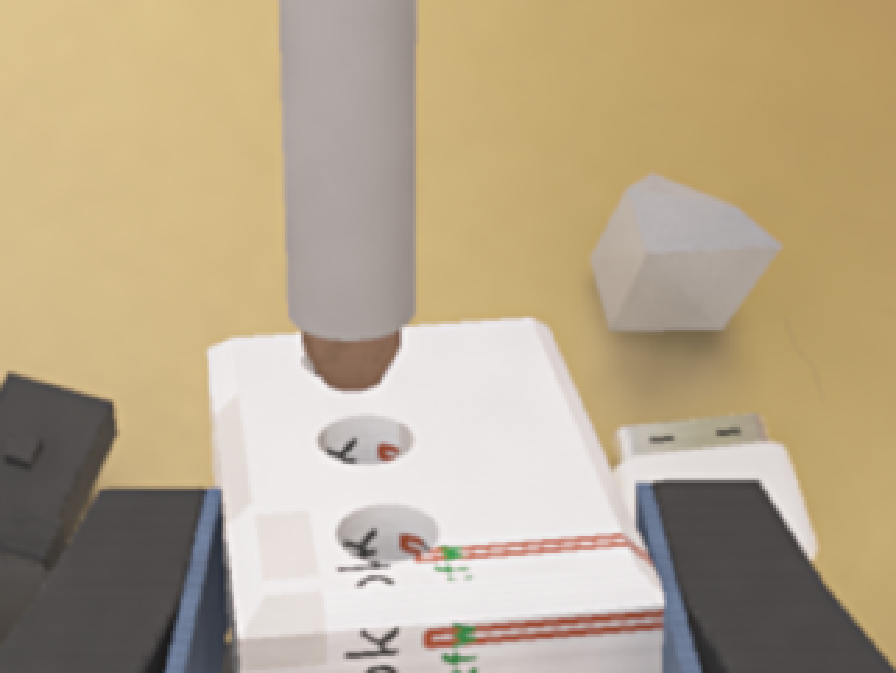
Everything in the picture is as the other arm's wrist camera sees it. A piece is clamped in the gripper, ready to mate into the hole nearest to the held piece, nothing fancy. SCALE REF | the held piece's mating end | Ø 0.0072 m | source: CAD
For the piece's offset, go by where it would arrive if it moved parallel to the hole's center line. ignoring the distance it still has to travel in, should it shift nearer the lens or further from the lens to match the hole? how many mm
further from the lens, 3.7 mm
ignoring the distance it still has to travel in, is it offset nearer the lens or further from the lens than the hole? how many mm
nearer the lens, 3.7 mm
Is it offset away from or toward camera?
Toward
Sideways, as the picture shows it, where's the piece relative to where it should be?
Too far left
